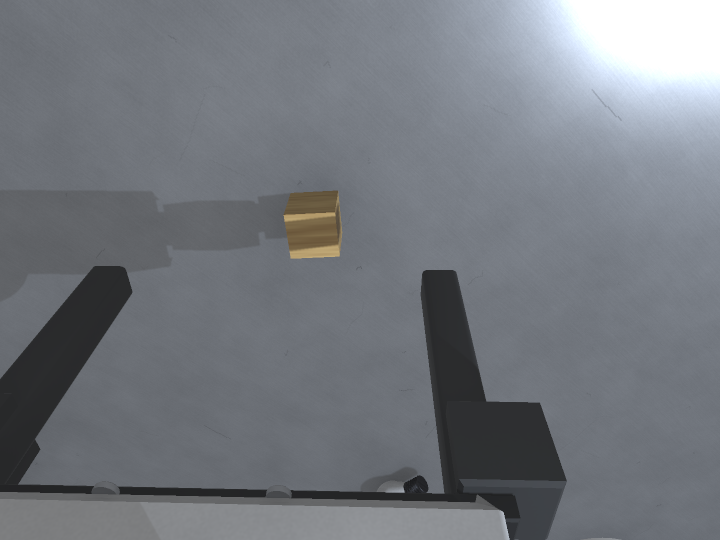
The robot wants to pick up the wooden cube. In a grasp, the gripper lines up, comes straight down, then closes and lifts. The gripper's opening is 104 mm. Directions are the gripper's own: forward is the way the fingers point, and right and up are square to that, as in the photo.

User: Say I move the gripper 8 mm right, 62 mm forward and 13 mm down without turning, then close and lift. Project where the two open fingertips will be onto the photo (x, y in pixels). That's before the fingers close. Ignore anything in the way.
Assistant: [205, 229] and [427, 231]

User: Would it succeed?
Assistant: Yes

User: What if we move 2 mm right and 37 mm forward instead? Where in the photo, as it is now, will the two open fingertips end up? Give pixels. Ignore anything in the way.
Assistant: [170, 230] and [420, 232]
